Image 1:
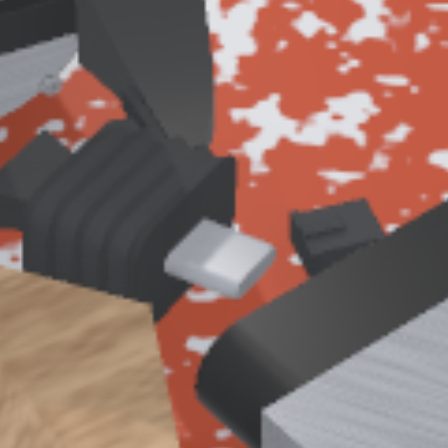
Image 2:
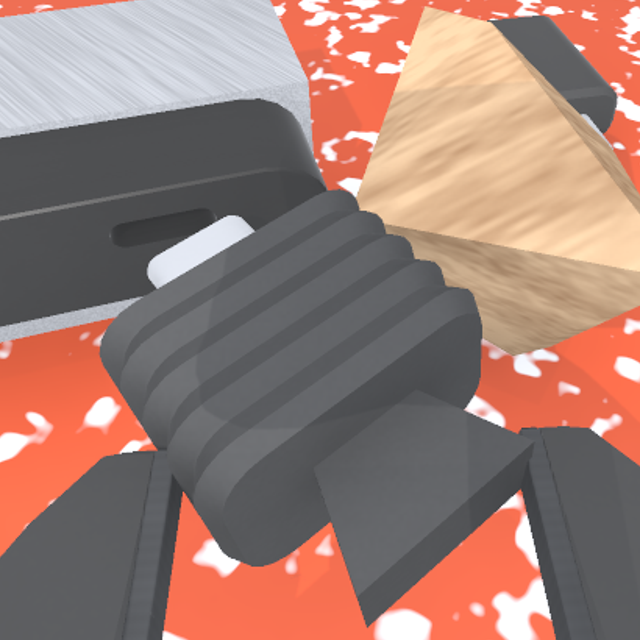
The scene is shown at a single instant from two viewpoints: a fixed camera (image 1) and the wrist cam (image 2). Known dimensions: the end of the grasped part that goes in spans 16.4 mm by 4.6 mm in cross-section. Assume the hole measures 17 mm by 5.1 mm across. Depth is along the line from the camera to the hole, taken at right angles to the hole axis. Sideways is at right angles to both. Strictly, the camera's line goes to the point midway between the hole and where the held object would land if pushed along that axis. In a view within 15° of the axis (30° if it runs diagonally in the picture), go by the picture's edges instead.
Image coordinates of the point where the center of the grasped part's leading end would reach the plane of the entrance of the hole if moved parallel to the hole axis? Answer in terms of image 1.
(290,302)
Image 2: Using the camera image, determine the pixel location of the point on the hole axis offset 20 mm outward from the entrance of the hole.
(177,317)
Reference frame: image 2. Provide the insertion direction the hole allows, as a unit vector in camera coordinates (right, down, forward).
[-0.30, -0.64, 0.71]
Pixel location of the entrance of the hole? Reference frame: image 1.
(308,306)
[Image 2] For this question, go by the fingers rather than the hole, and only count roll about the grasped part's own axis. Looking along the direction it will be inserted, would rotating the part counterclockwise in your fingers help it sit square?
No
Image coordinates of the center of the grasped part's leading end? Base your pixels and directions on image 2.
(195,246)
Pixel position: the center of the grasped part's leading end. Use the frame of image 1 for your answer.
(256,273)
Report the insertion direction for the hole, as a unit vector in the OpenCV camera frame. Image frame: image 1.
[0.62, 0.53, -0.58]
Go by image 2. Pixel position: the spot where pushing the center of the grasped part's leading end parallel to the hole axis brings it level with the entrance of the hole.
(187,203)
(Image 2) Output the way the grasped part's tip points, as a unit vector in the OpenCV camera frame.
[-0.62, -0.53, 0.58]
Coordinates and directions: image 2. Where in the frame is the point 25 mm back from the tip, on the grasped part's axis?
(287,349)
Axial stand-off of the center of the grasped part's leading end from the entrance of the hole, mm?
10.3 mm
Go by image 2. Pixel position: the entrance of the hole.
(164,227)
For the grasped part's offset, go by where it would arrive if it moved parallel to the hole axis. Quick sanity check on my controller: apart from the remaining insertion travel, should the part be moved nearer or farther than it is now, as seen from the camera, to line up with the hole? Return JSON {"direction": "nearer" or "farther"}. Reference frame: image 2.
{"direction": "farther"}
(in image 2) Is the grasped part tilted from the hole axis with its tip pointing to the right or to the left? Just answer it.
left
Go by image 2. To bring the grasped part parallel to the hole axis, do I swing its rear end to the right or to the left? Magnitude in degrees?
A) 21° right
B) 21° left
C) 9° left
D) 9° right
B
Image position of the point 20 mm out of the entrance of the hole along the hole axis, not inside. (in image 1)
(242,250)
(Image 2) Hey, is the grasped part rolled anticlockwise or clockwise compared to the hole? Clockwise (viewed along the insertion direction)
anticlockwise
